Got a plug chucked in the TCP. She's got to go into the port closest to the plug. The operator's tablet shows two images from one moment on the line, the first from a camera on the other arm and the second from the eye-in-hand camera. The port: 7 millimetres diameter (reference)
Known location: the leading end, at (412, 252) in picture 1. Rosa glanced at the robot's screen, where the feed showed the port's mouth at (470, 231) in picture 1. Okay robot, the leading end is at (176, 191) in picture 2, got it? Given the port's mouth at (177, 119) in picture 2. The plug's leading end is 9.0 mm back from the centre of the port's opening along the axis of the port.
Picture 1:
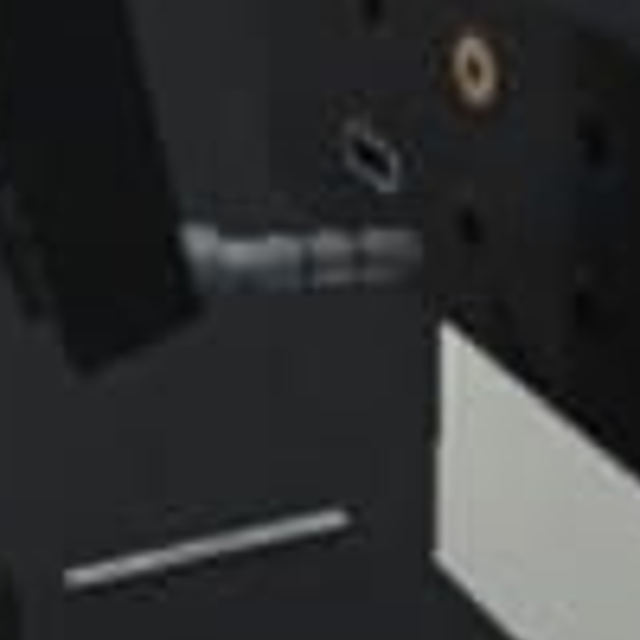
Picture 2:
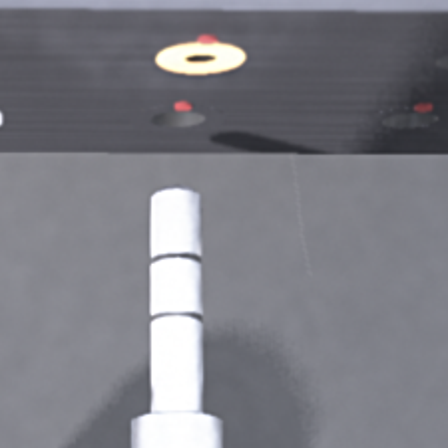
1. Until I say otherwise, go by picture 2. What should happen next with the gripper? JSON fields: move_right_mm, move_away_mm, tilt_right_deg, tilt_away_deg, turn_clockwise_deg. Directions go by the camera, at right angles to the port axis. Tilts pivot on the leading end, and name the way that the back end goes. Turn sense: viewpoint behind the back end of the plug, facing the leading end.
{"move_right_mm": 0.2, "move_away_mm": -1.3, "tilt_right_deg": 0, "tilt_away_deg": 7, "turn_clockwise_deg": 0}
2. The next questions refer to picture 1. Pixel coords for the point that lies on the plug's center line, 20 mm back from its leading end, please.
(278, 261)
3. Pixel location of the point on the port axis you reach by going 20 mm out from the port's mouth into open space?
(339, 259)
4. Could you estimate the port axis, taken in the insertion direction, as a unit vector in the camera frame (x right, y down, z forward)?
[0.90, -0.13, 0.42]
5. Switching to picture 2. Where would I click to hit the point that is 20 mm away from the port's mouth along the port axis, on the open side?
(178, 275)
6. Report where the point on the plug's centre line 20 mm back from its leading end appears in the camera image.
(176, 343)
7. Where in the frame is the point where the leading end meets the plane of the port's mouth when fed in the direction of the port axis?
(176, 122)
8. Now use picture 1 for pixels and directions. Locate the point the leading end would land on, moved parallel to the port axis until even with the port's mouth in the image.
(470, 240)
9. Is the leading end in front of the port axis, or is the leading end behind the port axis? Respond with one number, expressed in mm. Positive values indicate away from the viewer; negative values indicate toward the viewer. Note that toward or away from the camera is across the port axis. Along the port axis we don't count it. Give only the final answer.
1
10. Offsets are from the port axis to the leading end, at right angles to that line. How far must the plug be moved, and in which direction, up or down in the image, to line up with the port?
1 mm up
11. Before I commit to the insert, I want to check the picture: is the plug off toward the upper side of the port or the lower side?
It's off toward the lower side in the picture.
